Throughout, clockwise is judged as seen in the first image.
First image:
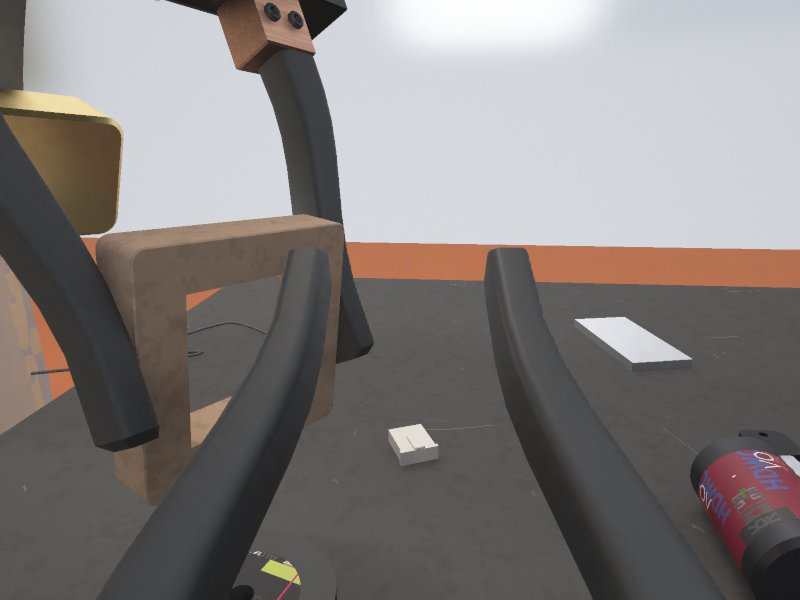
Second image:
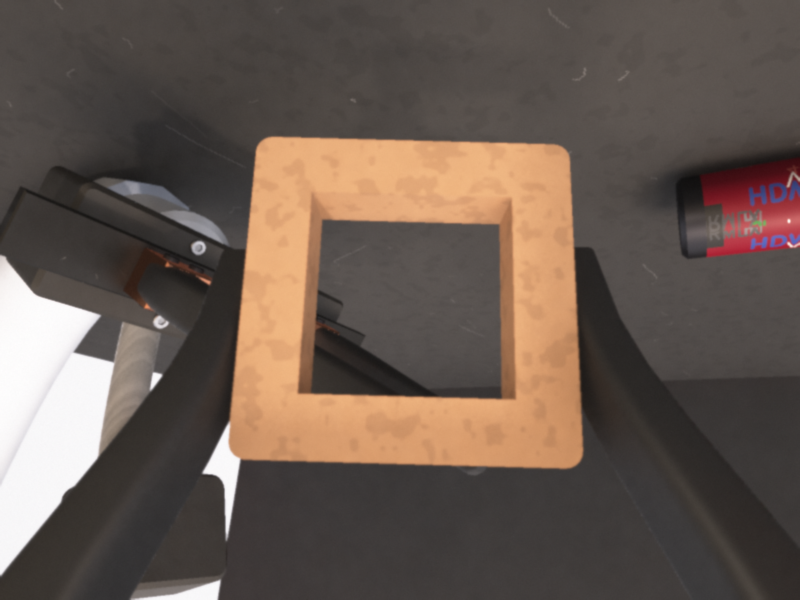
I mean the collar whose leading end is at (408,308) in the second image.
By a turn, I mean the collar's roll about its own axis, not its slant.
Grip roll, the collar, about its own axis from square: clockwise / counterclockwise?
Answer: Counterclockwise
